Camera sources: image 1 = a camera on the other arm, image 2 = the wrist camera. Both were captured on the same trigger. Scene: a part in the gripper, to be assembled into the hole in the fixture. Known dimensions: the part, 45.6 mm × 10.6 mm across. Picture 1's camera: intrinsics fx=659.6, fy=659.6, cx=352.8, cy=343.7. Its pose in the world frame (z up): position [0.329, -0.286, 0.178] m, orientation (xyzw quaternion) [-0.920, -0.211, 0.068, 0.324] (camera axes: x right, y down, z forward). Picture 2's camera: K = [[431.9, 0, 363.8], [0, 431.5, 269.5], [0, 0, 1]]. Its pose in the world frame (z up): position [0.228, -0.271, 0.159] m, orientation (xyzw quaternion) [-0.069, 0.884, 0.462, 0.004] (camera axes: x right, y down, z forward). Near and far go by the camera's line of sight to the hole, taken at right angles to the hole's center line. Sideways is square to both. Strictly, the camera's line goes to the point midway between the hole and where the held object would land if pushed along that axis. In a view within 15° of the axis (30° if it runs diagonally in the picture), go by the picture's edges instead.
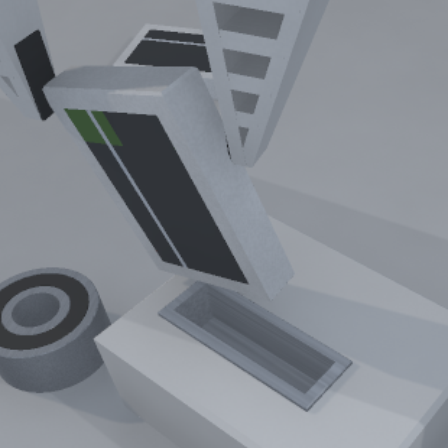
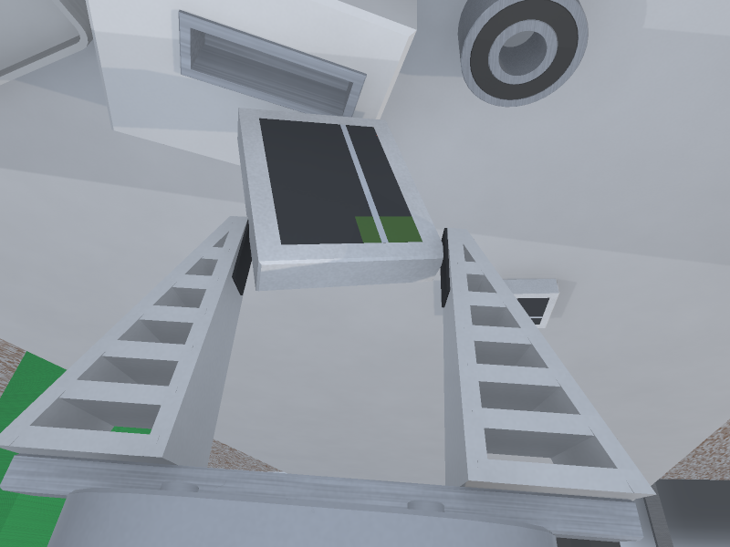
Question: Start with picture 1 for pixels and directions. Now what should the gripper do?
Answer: Swing the part's tail end 15.7 deg to the right and 9.2 deg nearer to the camera, pivoting on its leading end. Turn it 3.1 deg clockwise, as seen from its tail end. Shift the part 4 mm to the right and 17 mm nearer to the camera. Then push it straight in.
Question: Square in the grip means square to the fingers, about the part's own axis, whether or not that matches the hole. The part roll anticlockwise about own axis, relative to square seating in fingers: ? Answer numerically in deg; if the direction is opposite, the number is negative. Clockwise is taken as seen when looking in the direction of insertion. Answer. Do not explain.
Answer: -14.3
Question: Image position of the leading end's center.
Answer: [224, 273]
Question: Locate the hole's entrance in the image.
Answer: [252, 335]
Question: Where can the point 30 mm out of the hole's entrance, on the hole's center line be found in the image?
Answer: [238, 255]
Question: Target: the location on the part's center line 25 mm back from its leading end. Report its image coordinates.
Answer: [182, 200]
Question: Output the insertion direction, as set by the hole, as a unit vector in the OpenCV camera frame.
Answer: [-0.01, 0.63, 0.78]
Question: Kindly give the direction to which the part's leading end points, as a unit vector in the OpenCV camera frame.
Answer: [0.29, 0.66, 0.69]
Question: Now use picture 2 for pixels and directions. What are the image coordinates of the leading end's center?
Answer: [313, 128]
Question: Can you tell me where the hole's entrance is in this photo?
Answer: [271, 75]
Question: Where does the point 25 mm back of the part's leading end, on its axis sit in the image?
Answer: [328, 181]
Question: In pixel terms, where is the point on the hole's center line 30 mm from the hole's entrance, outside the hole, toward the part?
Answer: [250, 139]
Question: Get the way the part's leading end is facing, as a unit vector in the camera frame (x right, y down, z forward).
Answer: [-0.24, -0.78, 0.57]
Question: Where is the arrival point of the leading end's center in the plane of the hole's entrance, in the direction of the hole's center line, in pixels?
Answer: [317, 111]
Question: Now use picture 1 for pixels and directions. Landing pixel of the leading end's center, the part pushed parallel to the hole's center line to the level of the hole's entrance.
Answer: [228, 294]
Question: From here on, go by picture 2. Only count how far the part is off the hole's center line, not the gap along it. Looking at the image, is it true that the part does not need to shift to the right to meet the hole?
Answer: Yes
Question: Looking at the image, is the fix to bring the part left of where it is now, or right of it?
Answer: The fix is to bring it left.
